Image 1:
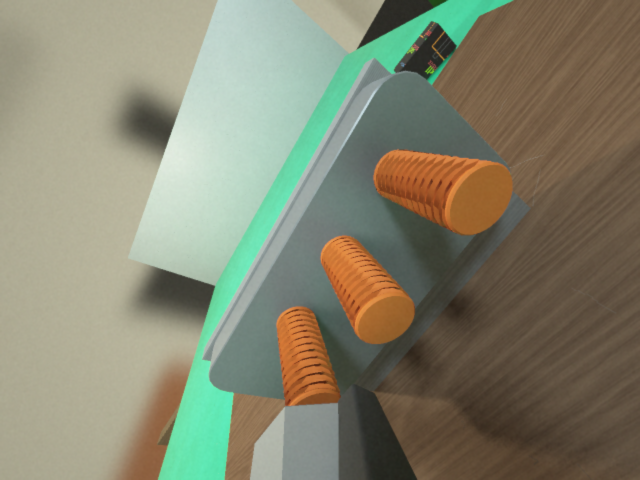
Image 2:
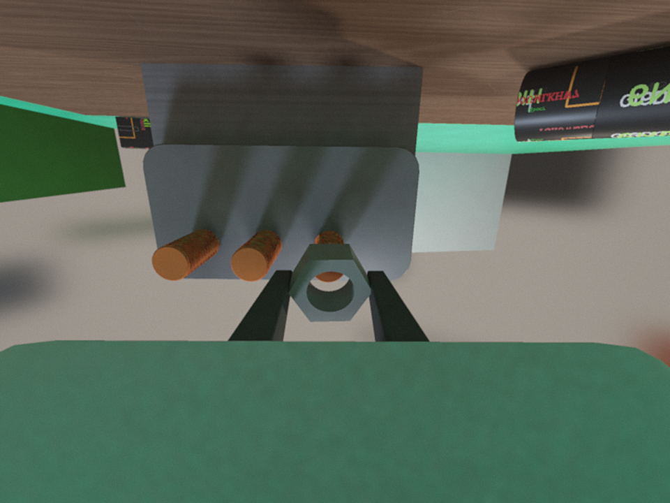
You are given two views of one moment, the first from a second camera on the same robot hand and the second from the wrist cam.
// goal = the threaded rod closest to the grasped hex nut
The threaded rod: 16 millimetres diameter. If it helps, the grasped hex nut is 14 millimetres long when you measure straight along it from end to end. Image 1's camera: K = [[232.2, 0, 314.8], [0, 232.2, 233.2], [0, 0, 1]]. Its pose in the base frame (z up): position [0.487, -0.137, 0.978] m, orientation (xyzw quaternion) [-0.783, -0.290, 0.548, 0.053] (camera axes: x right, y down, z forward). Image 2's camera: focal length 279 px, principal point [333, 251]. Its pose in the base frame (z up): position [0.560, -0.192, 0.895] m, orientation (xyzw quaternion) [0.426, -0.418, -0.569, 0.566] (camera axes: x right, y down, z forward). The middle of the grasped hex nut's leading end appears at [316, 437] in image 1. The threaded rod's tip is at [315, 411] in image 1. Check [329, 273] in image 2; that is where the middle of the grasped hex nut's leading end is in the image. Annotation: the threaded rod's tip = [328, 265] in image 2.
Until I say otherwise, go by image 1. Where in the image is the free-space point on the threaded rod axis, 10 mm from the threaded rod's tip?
[325, 457]

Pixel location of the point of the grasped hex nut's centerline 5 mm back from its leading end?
[318, 463]

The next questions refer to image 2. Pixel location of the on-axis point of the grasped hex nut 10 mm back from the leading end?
[330, 286]

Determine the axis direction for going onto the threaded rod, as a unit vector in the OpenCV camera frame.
[0.00, -0.29, 0.96]

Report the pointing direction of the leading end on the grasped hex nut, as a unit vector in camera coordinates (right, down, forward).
[-0.05, -0.43, 0.90]

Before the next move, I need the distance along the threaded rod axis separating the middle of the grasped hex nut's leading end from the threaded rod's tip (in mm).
5.8 mm

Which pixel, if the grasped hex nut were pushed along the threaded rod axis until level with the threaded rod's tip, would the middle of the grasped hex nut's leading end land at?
[329, 268]

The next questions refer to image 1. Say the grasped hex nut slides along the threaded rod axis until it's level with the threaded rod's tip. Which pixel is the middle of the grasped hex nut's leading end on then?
[311, 411]

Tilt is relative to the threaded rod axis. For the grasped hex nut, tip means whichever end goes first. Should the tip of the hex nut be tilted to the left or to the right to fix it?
The tip should be tilted to the left.

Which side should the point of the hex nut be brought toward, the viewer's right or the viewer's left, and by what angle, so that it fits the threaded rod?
The viewer's left, 9°

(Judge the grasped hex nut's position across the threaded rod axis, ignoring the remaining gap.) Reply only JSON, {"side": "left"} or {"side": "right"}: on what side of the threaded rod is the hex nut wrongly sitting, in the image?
{"side": "left"}

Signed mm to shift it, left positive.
-1.1 mm

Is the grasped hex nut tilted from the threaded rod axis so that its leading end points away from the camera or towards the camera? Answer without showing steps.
away

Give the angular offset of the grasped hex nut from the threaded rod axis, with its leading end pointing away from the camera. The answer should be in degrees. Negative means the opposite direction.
3

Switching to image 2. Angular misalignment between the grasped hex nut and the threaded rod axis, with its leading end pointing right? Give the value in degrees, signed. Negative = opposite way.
-3
